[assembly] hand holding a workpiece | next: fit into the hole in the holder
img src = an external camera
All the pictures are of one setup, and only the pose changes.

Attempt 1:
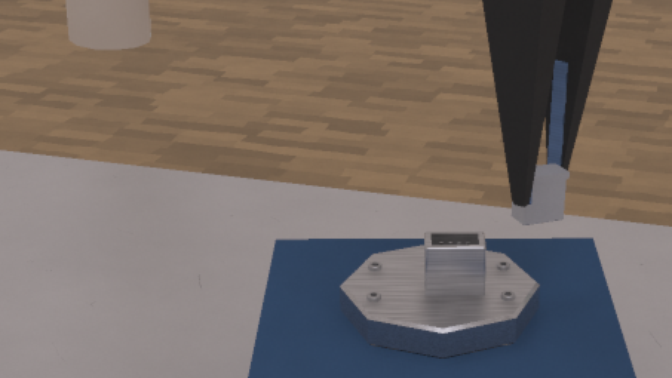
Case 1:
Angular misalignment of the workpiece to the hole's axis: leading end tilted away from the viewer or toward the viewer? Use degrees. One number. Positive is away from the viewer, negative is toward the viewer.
-2

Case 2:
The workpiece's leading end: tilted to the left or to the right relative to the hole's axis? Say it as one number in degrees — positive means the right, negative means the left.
-1

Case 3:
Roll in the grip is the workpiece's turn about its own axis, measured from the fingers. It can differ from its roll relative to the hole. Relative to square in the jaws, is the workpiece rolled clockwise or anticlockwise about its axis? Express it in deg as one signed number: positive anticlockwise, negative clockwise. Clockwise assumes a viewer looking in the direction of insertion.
-31

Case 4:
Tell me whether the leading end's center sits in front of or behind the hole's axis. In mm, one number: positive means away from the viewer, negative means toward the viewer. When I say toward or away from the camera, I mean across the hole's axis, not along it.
13

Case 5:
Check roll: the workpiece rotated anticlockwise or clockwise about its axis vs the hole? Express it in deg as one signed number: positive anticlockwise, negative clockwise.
24

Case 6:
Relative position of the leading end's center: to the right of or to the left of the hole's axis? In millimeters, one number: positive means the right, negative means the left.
23

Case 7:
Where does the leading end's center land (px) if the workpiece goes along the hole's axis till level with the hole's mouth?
(537, 222)

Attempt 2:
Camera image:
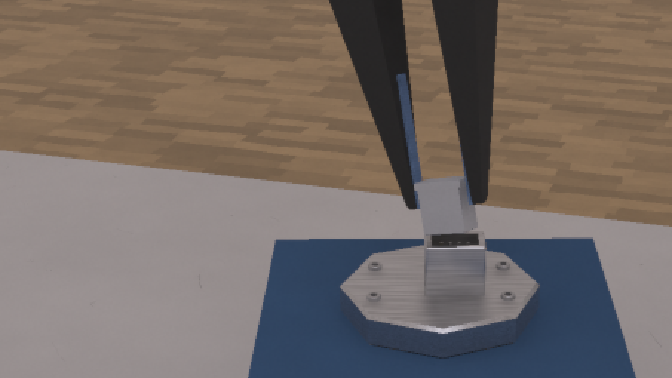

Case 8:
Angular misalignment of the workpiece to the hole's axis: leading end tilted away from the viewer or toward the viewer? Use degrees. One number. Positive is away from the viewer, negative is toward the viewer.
-15

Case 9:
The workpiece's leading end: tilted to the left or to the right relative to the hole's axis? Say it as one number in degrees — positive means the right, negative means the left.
9

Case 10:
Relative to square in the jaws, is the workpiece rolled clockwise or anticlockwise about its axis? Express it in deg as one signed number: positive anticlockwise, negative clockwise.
-5

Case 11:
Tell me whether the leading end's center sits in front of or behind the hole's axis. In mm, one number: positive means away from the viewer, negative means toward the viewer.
-1

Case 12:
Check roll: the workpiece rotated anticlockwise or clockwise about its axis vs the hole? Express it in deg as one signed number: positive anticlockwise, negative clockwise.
-30

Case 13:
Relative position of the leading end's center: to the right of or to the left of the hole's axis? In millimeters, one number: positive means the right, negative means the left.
-1

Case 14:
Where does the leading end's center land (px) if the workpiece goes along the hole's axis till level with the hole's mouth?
(451, 240)

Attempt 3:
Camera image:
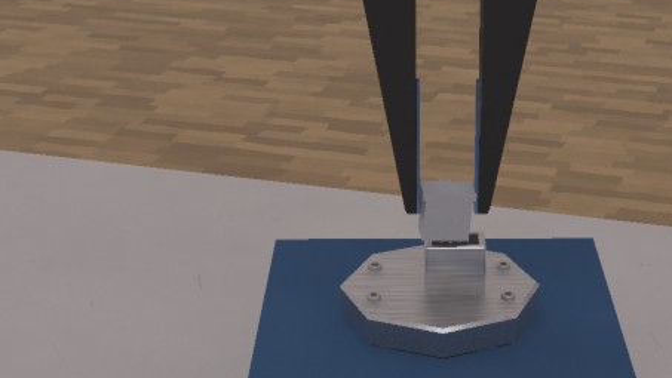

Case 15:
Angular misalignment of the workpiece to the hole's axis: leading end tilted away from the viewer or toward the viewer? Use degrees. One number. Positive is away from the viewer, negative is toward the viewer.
4

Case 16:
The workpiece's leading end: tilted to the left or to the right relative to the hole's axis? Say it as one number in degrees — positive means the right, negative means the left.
-5

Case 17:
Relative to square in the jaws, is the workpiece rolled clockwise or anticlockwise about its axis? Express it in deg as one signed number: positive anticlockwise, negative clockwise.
8

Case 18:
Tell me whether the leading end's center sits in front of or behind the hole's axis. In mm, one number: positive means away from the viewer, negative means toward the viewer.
-2

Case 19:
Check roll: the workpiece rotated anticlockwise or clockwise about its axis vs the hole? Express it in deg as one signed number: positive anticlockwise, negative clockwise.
8

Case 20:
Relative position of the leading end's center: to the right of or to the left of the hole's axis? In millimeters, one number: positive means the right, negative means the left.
-3

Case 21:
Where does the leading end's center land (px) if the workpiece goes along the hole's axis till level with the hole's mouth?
(442, 241)

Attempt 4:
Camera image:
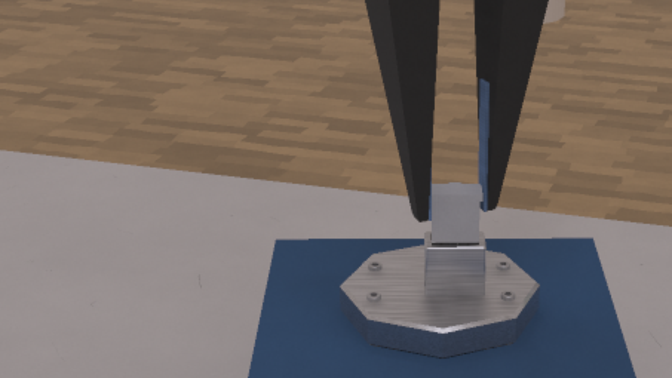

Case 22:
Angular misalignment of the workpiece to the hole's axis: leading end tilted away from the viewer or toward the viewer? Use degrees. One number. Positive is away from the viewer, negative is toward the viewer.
0

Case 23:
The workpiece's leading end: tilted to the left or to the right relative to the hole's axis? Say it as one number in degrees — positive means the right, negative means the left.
0

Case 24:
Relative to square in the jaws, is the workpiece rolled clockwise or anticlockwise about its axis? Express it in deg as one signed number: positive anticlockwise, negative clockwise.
-22

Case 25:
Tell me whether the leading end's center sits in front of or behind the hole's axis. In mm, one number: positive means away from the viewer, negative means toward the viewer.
0

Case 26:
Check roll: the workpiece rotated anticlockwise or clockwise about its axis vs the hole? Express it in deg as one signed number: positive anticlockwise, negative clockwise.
0

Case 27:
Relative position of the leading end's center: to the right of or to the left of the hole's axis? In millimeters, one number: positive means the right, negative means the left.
0

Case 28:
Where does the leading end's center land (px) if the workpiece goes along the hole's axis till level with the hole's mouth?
(455, 239)

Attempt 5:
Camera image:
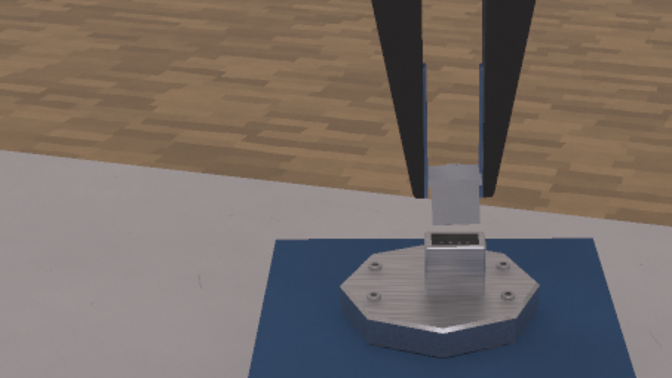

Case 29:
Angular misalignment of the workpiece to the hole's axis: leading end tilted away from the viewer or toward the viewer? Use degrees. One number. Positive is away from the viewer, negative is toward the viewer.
9

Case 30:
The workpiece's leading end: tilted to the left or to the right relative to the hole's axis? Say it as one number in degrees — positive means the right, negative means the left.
2

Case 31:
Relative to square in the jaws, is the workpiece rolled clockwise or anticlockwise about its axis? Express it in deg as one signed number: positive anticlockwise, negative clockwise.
0

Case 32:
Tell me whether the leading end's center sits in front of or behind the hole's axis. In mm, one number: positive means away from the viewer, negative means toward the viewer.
2

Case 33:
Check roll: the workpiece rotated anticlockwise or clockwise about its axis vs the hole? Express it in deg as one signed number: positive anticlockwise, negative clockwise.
0

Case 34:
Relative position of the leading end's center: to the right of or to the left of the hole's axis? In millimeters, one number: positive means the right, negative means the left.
0

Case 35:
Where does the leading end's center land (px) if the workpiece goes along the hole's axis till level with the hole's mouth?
(455, 236)

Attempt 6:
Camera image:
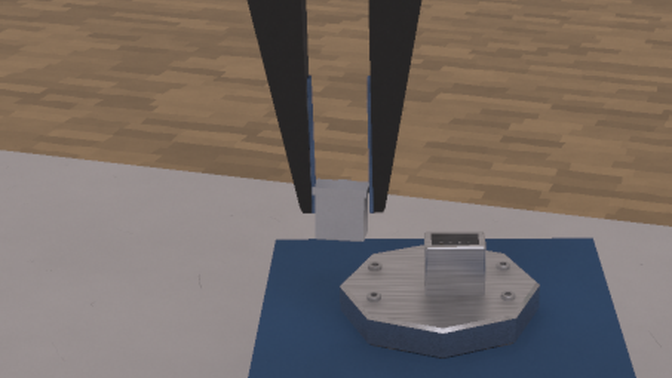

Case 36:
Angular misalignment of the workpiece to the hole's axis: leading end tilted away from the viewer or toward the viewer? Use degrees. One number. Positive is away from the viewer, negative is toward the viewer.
-5

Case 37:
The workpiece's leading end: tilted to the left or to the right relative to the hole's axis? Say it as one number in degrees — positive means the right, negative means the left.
-2

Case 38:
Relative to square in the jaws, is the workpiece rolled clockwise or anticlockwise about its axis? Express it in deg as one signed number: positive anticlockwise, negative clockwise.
-7

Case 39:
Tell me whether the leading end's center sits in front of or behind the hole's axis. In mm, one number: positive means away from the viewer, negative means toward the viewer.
-6

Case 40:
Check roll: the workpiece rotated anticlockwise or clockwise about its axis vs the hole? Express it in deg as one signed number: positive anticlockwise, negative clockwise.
-7

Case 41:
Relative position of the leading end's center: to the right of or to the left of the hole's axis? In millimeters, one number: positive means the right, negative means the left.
-31

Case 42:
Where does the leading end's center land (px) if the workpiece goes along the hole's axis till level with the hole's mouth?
(342, 248)

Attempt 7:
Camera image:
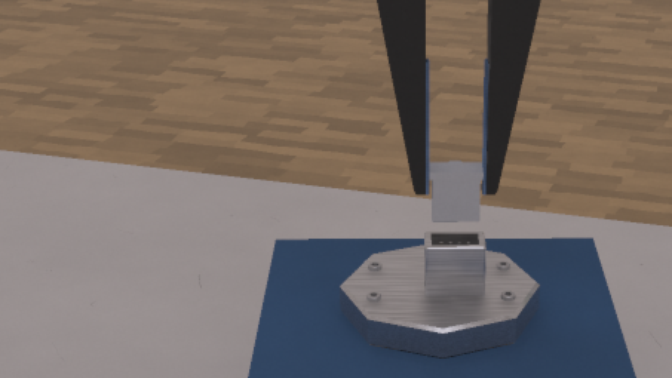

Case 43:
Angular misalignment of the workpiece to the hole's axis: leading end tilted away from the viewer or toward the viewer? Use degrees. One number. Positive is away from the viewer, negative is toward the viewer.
0

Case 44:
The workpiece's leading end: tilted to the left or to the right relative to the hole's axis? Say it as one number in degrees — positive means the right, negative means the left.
0

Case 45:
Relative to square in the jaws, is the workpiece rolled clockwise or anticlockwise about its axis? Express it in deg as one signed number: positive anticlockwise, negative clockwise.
0

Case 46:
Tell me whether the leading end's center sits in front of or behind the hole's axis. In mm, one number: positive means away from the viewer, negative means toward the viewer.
0

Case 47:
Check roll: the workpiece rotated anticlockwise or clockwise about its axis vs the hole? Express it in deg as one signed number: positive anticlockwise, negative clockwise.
0

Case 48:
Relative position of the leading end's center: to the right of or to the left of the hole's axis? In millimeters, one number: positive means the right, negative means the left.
0

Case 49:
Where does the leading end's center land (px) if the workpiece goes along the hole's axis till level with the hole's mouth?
(455, 239)

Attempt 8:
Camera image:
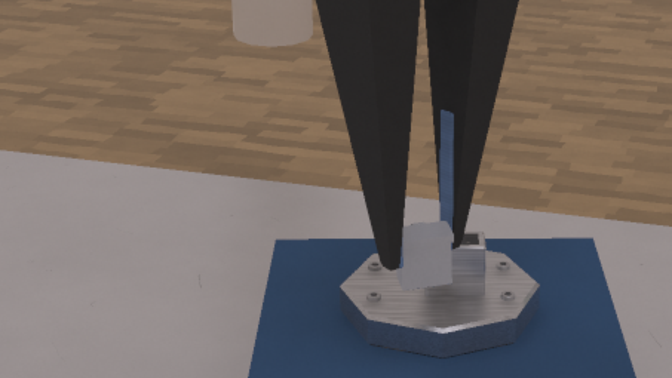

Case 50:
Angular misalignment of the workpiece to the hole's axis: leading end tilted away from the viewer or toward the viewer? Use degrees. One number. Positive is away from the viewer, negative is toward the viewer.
5

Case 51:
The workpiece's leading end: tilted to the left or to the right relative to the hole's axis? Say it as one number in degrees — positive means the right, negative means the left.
2

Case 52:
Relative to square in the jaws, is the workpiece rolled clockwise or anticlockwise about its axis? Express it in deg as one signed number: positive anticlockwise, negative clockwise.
-27

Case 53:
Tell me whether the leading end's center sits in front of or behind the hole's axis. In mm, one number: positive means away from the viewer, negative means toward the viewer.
-28

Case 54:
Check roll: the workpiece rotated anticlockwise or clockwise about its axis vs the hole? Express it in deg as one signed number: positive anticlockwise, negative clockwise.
12

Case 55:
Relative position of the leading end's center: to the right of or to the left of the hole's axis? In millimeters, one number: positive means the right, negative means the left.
-8

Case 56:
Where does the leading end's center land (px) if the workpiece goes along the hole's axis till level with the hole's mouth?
(424, 283)
